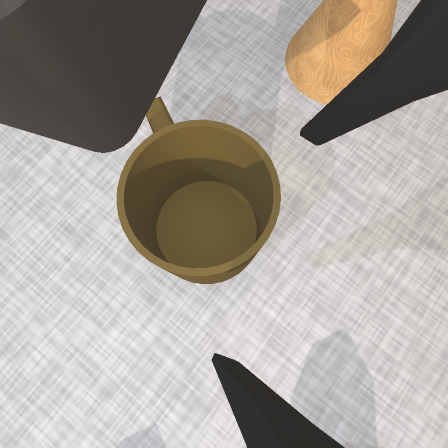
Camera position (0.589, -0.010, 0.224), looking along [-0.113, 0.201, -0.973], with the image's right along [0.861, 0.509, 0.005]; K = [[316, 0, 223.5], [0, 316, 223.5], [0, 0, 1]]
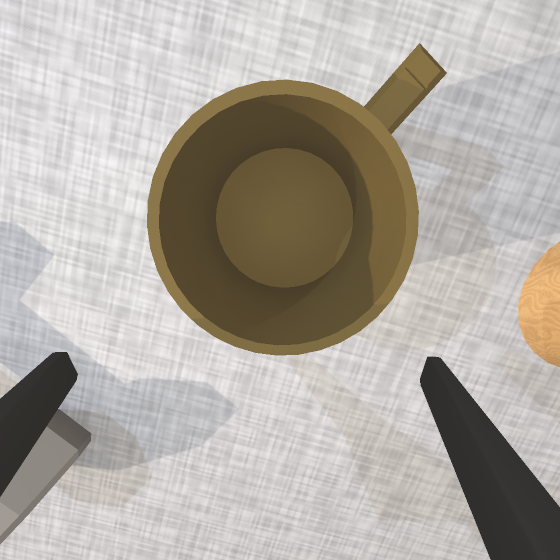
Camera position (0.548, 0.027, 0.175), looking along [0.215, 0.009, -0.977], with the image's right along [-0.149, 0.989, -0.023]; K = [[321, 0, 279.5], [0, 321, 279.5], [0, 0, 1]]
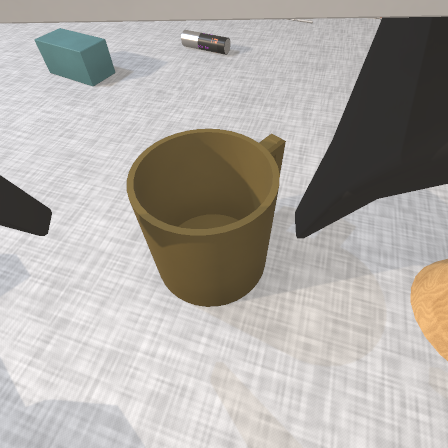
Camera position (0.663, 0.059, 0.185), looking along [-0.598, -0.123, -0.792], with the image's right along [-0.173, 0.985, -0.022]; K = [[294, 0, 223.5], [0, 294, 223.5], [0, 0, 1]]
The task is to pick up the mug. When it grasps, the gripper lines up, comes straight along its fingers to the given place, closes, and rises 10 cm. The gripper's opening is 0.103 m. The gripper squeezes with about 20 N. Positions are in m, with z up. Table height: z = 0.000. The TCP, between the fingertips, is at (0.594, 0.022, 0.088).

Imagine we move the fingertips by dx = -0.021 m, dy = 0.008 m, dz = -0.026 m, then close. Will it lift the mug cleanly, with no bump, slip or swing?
Yes

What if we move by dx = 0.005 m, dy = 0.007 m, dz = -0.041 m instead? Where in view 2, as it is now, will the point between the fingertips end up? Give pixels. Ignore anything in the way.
(272, 333)

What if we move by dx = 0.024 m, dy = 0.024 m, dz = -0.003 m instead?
(313, 440)

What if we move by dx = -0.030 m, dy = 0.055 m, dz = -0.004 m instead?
(450, 292)

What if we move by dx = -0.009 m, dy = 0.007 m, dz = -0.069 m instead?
(280, 285)
